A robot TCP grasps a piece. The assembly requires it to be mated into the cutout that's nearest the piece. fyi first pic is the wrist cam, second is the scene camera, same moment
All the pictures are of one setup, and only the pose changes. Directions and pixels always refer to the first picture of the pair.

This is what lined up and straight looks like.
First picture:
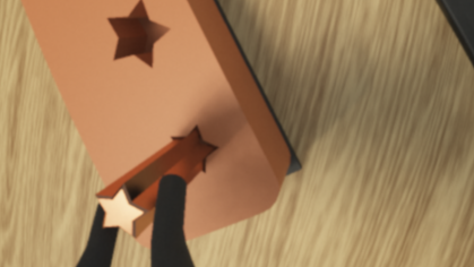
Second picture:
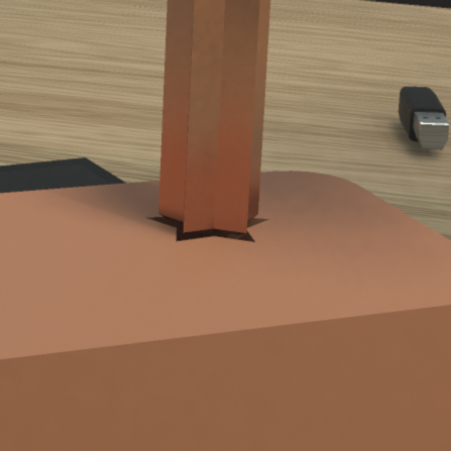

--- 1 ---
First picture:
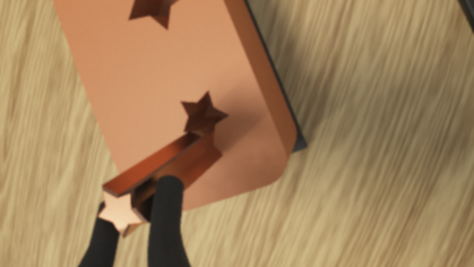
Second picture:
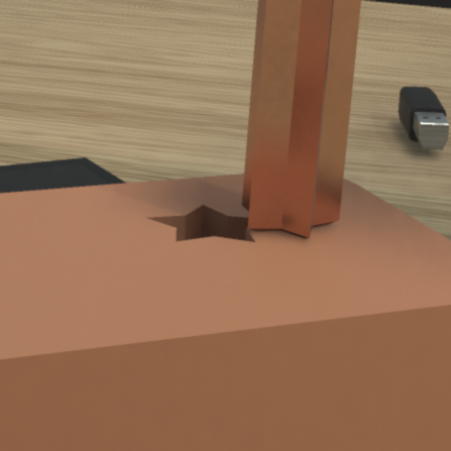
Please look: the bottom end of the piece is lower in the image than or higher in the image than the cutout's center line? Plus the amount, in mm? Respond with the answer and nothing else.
lower, 12 mm
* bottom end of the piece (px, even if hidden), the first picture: [203, 147]
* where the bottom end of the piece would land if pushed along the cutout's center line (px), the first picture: [204, 147]
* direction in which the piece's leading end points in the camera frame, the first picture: [0.30, -0.01, 0.95]
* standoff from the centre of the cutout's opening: 1 mm

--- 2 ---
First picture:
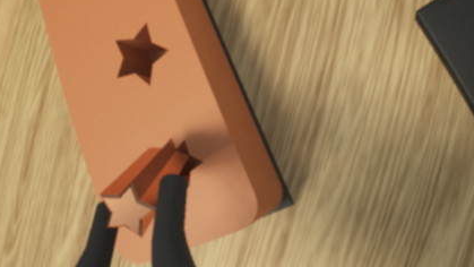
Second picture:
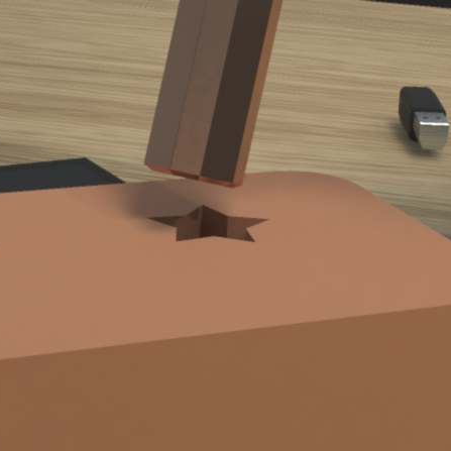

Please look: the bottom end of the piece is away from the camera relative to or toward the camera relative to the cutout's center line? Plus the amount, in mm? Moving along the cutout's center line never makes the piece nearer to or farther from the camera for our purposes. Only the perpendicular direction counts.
away, 1 mm
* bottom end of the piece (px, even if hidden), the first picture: [168, 157]
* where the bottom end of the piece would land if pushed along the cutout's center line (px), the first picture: [176, 156]
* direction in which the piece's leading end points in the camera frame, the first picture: [0.06, 0.07, 1.00]
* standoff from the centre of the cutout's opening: 8 mm

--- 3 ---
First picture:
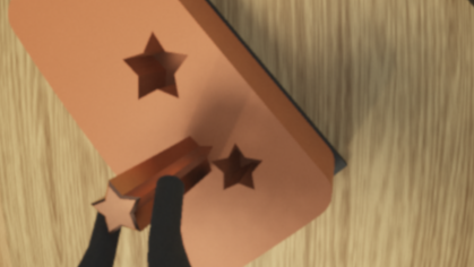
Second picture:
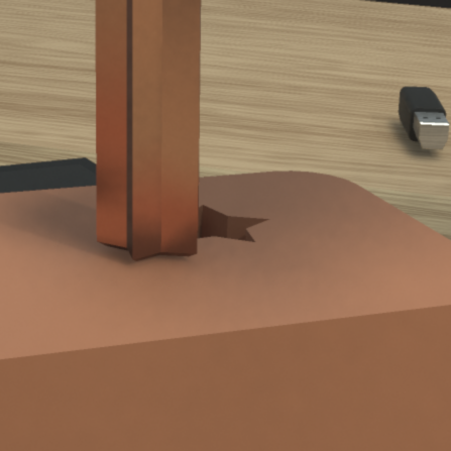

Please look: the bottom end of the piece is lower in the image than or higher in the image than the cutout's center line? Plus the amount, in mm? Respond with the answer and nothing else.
higher, 4 mm
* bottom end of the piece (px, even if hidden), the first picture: [196, 156]
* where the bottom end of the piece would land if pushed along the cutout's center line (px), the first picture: [196, 155]
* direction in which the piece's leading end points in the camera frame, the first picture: [0.27, 0.05, 0.96]
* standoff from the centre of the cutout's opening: 1 mm

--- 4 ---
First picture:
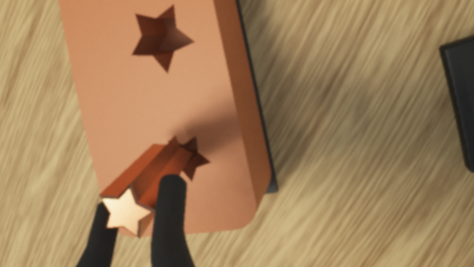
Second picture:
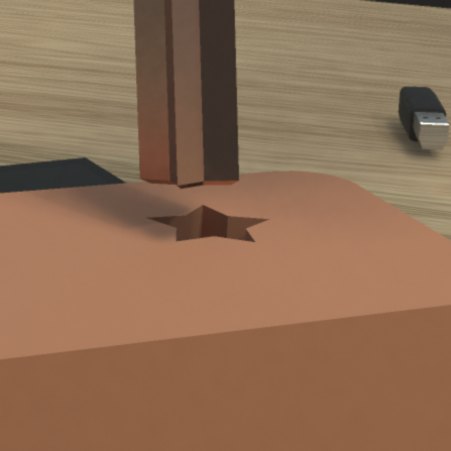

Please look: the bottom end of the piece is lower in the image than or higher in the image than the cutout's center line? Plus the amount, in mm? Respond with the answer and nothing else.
higher, 4 mm
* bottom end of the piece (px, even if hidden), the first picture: [171, 154]
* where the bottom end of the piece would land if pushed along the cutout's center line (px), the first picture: [178, 149]
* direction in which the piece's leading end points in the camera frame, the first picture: [0.09, 0.04, 1.00]
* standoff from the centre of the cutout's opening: 8 mm

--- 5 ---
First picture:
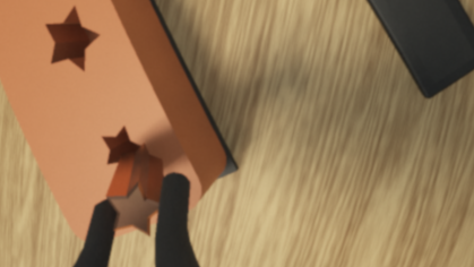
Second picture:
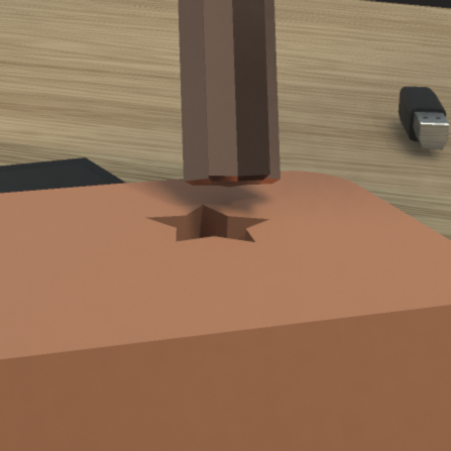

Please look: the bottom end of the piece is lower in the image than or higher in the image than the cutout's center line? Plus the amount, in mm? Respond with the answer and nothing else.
lower, 3 mm
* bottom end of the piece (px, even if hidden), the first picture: [141, 162]
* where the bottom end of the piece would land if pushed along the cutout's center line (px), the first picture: [145, 159]
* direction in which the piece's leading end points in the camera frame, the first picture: [-0.14, 0.10, 0.99]
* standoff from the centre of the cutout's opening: 4 mm
